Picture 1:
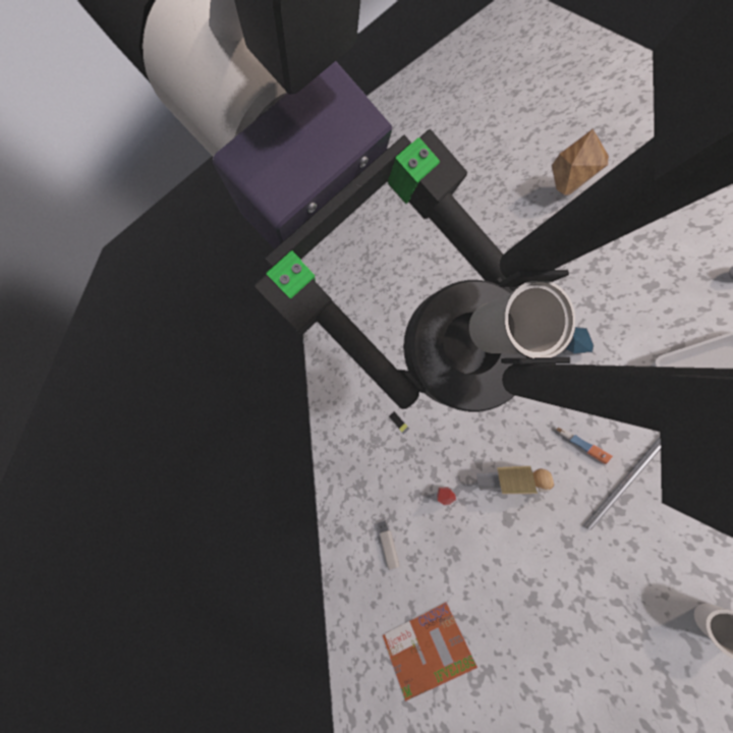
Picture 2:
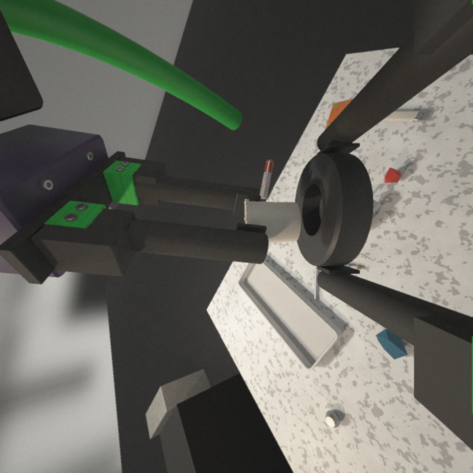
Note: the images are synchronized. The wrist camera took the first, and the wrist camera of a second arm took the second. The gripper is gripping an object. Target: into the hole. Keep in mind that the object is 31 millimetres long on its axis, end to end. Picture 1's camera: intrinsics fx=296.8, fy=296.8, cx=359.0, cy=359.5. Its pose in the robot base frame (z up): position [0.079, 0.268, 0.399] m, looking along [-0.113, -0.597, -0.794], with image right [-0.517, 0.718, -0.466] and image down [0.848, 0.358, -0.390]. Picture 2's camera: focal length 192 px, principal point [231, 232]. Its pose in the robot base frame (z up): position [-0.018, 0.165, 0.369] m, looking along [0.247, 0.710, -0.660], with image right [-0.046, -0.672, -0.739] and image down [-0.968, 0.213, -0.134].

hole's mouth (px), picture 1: [473, 343]
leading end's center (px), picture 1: [492, 327]
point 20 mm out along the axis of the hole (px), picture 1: [495, 341]
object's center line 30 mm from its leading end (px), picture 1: [539, 319]
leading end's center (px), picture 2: [294, 221]
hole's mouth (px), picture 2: [311, 210]
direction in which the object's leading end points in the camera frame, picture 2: [1.00, -0.03, -0.04]
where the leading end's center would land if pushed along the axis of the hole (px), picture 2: [312, 221]
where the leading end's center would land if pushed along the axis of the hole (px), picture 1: [480, 330]
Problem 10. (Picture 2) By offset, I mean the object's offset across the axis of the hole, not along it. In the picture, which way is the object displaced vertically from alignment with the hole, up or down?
Down
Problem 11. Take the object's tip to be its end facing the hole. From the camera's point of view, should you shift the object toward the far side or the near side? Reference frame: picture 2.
The far side
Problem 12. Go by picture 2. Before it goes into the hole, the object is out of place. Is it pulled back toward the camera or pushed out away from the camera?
Pulled back
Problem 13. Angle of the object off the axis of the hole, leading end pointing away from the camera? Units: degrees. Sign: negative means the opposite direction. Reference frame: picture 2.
-1
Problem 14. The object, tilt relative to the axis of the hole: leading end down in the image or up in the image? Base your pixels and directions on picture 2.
up
